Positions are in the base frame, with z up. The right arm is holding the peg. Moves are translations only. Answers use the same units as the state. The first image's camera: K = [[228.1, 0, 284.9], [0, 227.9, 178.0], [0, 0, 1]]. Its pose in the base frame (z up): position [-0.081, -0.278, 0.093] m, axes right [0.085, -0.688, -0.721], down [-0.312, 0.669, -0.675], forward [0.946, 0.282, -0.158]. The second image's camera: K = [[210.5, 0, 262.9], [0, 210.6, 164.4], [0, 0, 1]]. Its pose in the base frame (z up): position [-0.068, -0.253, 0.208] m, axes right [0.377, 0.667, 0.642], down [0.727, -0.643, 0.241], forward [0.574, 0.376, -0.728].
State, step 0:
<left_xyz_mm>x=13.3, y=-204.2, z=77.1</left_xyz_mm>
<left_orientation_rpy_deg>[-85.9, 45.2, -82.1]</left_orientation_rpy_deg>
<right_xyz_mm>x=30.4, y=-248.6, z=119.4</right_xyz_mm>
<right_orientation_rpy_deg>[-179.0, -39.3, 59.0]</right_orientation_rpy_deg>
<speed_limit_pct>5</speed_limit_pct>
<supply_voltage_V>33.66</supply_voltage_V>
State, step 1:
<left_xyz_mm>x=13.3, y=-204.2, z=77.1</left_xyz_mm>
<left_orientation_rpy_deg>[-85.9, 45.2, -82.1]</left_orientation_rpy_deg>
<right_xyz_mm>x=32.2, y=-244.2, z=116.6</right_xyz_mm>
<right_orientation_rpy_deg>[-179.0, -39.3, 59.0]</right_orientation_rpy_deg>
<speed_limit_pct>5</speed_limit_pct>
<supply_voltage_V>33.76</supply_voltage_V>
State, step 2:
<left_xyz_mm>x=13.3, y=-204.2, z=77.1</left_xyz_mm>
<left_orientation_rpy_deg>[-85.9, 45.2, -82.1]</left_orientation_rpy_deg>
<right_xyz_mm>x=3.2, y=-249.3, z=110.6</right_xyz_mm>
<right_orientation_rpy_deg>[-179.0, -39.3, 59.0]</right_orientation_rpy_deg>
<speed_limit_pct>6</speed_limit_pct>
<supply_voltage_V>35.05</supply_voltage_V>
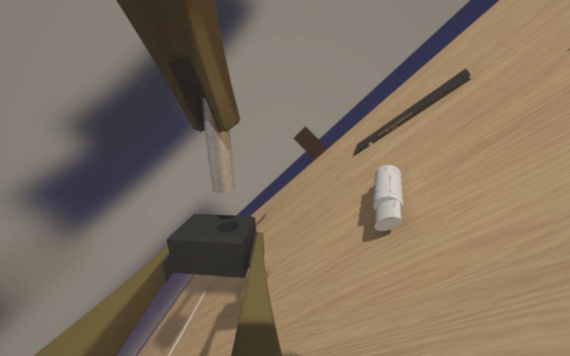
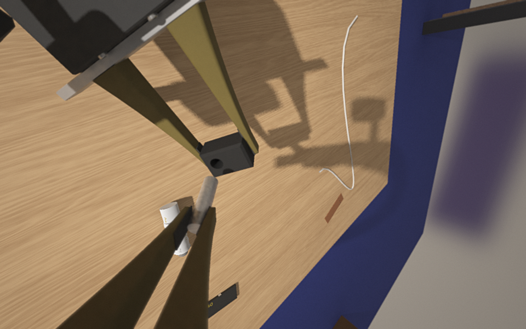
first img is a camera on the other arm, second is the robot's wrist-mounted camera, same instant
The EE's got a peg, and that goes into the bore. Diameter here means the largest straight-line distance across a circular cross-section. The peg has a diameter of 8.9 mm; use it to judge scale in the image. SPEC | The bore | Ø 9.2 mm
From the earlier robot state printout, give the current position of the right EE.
x=3.2, y=-249.3, z=110.6
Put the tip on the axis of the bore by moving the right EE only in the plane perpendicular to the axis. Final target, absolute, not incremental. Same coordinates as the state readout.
x=3.2, y=-249.3, z=110.6
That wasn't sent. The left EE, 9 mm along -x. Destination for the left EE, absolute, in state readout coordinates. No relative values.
x=4.3, y=-204.2, z=77.1
